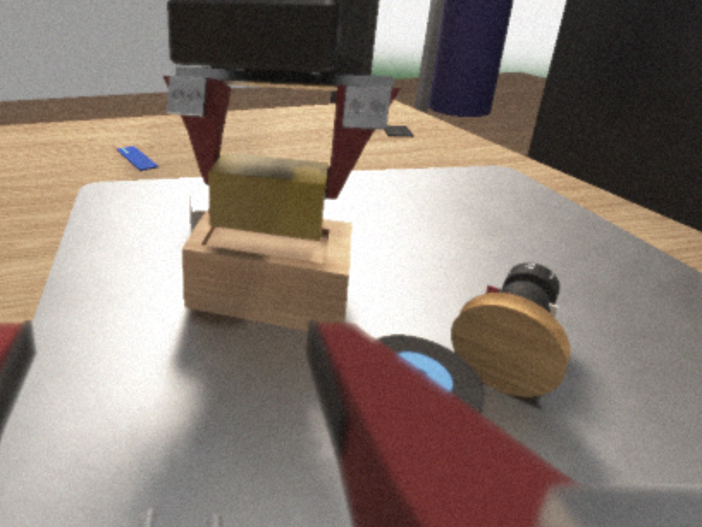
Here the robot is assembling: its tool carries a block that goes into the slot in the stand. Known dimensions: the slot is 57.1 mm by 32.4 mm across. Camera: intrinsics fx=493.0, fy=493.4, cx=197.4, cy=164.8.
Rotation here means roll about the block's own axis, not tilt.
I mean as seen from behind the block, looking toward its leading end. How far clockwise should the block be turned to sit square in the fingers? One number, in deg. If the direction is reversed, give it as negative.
0
